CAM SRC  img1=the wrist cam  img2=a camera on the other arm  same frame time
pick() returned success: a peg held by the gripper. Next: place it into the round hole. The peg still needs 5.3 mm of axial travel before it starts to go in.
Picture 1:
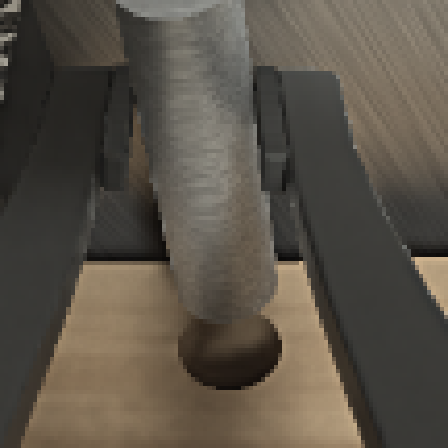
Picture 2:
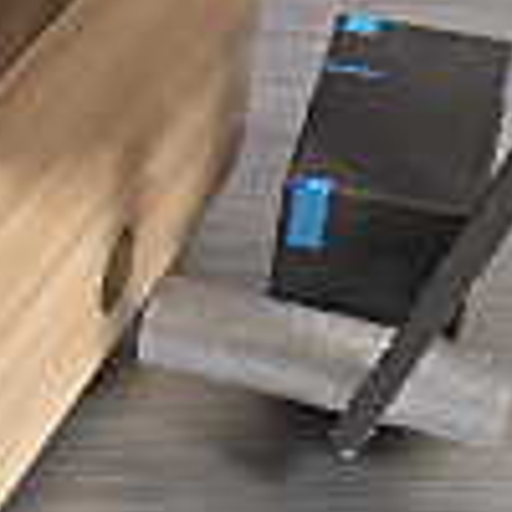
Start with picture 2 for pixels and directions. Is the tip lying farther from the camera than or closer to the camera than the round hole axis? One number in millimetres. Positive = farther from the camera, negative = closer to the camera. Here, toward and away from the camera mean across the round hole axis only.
3.9

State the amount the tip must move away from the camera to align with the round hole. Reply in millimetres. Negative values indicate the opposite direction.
-3.9

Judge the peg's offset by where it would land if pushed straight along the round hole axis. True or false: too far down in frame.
True

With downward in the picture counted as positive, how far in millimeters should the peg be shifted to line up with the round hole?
-4.8 mm

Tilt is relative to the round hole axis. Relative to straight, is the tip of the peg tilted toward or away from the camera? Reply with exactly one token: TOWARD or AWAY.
TOWARD

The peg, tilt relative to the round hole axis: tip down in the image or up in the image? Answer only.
down

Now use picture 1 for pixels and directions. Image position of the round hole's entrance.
[229, 347]

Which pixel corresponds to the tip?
[226, 282]

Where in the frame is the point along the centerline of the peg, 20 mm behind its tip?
[208, 175]

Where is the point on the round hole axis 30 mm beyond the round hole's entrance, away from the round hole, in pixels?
[228, 192]

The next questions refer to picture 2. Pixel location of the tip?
[151, 317]

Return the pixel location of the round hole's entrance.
[117, 270]

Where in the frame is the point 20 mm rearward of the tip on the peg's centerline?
[295, 352]

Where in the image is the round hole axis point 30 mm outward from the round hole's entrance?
[331, 331]

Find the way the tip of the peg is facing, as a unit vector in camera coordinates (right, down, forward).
[-0.94, -0.24, 0.23]

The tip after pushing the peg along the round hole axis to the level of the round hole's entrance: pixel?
[114, 307]

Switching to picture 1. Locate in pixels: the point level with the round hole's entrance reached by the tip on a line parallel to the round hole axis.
[227, 306]
